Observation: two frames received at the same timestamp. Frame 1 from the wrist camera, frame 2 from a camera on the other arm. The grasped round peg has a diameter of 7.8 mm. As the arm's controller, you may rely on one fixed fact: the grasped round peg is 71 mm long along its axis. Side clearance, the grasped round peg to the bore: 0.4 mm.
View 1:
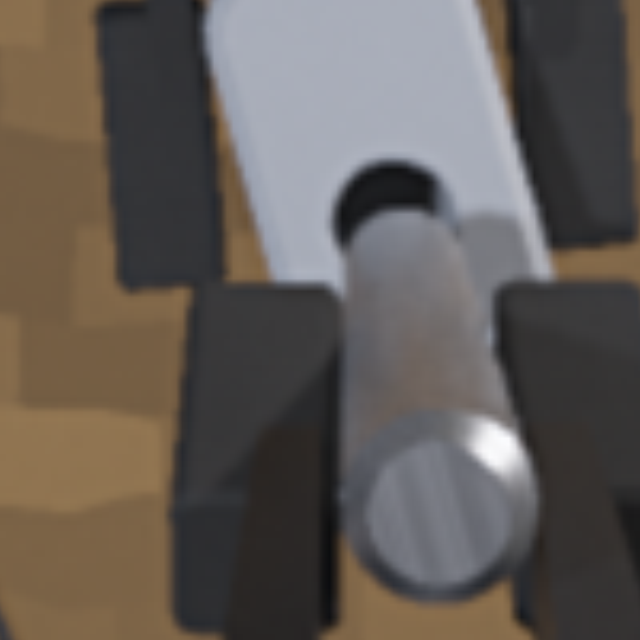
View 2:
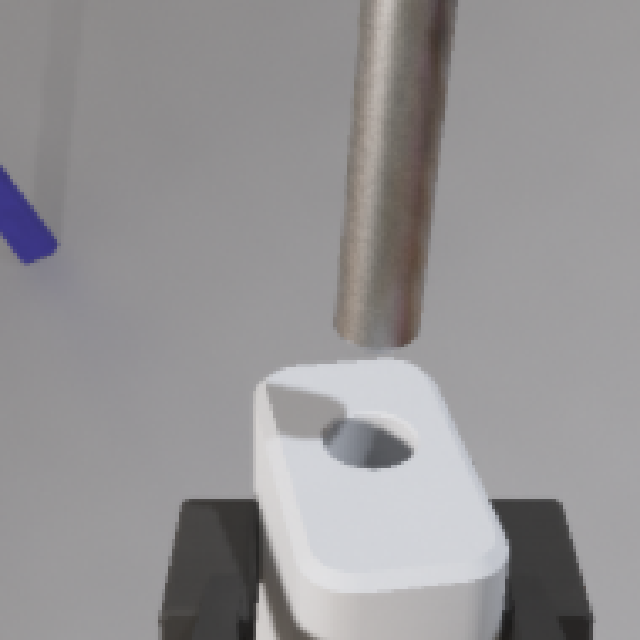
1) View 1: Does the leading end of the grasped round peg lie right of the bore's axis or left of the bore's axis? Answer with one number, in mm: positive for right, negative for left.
0

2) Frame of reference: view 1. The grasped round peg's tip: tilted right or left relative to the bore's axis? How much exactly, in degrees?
Right, 3 deg

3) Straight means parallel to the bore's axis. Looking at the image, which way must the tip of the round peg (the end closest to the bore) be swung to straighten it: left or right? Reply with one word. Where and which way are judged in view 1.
left

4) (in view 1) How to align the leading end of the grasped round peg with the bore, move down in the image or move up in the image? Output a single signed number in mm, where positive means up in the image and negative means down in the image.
2

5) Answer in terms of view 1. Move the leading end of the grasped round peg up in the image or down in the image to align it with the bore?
Up

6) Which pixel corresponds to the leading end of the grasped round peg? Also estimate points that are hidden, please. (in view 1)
[403, 269]

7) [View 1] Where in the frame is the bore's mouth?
[393, 223]

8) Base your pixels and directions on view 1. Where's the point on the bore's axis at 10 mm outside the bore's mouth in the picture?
[403, 241]

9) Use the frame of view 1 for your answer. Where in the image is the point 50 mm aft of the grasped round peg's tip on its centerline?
[424, 412]

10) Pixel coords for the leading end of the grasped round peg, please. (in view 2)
[375, 336]

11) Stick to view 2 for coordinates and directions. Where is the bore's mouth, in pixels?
[370, 439]

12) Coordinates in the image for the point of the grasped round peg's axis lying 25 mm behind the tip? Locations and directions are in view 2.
[401, 77]

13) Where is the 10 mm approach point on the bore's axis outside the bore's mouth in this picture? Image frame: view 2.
[374, 346]

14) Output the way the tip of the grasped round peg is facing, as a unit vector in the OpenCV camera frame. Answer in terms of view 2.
[-0.07, 0.88, 0.47]

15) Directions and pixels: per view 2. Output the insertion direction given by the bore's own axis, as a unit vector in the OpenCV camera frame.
[-0.03, 0.88, 0.47]

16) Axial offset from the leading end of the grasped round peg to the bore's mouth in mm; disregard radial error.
10 mm

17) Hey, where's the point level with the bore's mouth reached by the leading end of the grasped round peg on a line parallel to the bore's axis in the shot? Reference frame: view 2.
[371, 428]

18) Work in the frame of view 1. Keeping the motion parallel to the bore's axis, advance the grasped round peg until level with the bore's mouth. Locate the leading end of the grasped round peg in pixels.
[394, 249]
